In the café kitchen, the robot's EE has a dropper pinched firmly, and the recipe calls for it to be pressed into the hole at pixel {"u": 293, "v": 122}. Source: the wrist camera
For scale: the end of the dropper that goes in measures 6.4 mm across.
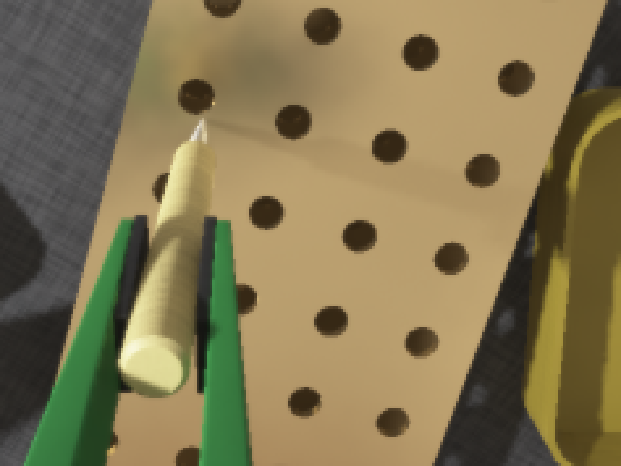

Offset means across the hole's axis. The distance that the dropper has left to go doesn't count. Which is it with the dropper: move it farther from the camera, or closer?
Move it farther from the camera, 3.1 mm.
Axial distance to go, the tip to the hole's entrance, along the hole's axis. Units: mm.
1.2 mm
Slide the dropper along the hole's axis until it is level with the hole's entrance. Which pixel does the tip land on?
(203, 120)
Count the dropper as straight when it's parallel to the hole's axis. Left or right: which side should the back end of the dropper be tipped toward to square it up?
Right
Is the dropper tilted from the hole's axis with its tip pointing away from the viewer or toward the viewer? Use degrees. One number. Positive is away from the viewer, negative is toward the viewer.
-1
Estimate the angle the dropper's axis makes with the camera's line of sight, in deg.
19°
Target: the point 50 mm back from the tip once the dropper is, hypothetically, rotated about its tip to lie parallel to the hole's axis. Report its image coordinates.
(195, 195)
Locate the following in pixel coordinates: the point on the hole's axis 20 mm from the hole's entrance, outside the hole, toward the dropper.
(301, 146)
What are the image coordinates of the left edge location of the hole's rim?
(275, 124)
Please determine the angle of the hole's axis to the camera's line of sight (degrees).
18°
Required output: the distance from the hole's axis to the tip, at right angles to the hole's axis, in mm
24.9 mm
